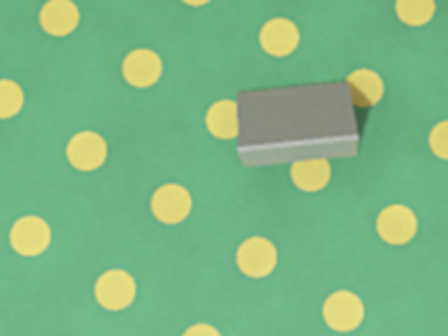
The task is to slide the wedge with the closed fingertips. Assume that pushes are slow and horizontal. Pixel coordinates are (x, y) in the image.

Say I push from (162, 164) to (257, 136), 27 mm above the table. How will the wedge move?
It slides along with almost no turn.
